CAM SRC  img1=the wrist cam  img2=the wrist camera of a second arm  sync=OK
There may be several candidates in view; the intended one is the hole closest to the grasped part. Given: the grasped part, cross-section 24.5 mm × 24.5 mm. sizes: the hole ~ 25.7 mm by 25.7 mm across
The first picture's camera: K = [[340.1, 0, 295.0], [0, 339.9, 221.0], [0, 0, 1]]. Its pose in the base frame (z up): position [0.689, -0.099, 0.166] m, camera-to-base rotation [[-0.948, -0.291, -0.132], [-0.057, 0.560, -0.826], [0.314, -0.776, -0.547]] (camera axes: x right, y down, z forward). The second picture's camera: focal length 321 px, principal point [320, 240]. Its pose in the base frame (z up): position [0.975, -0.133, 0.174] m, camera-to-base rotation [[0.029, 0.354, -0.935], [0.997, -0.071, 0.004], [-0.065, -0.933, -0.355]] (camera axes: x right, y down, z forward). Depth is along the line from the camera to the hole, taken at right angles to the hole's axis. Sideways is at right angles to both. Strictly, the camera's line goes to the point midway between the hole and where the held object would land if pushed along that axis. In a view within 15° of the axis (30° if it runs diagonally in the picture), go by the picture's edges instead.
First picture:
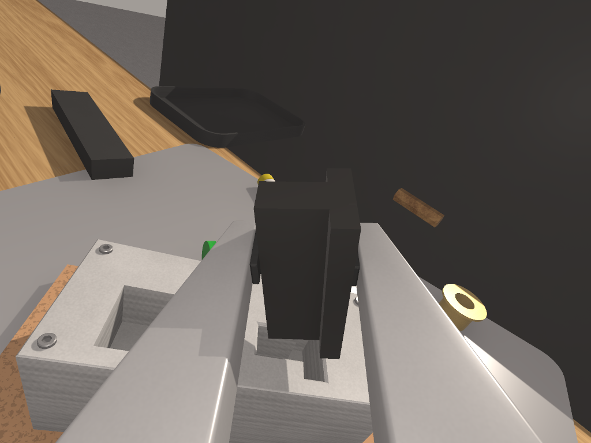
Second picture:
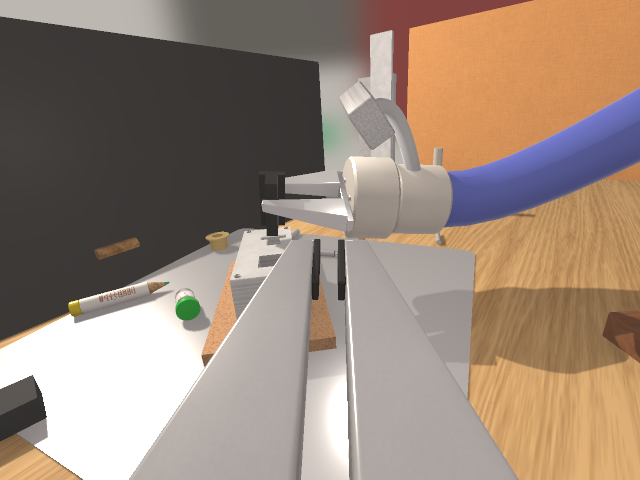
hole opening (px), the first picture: [290, 343]
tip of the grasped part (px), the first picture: [303, 325]
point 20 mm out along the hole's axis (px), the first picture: [308, 310]
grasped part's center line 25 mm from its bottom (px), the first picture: [304, 281]
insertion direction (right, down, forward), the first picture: [-0.31, 0.78, 0.55]
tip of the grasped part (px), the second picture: [272, 228]
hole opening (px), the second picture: [273, 240]
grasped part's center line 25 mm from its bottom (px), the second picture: [272, 208]
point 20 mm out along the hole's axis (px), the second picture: [271, 221]
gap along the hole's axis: 1.2 cm
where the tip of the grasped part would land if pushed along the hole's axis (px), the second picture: [274, 239]
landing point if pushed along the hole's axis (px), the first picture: [293, 344]
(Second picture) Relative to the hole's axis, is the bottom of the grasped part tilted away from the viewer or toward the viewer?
away
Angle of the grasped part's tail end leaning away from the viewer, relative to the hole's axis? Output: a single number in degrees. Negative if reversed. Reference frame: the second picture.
-19.1
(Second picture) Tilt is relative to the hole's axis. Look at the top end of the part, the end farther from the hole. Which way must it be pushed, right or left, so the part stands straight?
Left
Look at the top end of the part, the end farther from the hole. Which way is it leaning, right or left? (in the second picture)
Right
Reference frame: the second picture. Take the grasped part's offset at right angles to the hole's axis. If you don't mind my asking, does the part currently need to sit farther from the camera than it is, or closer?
closer
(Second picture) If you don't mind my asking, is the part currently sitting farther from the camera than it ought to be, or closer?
farther
